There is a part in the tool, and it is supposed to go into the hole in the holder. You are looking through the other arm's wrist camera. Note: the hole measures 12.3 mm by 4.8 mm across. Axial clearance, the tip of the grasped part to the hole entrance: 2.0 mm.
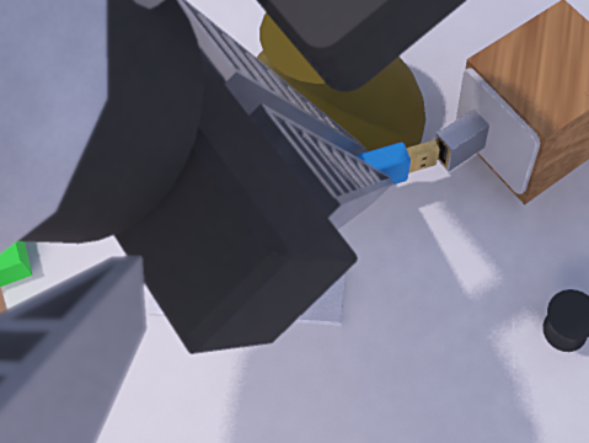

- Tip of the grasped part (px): (436, 152)
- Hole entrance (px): (442, 152)
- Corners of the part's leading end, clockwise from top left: (435, 139), (440, 149), (436, 165), (432, 155)
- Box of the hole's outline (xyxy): [437, 139, 448, 165]
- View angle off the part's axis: 75°
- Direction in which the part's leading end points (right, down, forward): [0.94, -0.26, 0.21]
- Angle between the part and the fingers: 58°
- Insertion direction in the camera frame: [0.80, -0.50, 0.33]
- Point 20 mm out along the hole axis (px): (399, 181)
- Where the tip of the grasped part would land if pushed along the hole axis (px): (440, 149)

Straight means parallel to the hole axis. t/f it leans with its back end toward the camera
false

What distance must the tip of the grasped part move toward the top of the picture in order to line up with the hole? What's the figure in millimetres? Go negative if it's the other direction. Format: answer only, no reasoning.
-1

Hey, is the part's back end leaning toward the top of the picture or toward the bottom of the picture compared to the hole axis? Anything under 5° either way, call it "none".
Up

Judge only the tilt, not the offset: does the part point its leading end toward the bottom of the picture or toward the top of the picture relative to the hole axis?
Down

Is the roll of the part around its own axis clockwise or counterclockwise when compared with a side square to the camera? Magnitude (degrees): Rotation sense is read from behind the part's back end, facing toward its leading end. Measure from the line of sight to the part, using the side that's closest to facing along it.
25° counterclockwise
